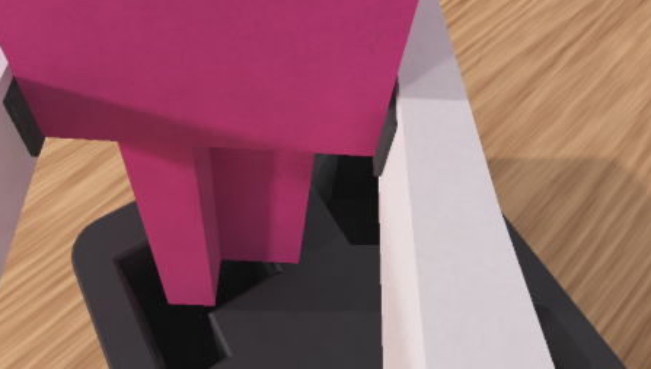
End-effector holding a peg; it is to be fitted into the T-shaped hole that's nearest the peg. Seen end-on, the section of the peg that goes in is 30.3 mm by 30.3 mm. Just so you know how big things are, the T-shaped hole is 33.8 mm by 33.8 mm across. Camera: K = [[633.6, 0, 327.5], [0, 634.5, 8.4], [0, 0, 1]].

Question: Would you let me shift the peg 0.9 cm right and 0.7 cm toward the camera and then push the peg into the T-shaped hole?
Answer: Not yet. That move goes the wrong way. Turn the peg 33 degrees counterclockwise, as seen from its top. Shift the peg 0.9 cm left and 0.7 cm toward the camera. Then slide it straight in.
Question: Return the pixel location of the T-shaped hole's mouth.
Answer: (207, 284)
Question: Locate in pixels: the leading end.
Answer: (239, 245)
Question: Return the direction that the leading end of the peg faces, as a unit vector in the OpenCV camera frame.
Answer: [-0.09, 0.66, 0.75]
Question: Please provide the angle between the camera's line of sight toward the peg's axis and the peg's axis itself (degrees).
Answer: 21 degrees
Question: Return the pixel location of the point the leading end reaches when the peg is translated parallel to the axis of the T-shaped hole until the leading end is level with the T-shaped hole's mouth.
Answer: (240, 248)
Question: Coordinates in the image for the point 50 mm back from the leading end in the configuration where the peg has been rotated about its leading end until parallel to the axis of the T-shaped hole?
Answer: (231, 151)
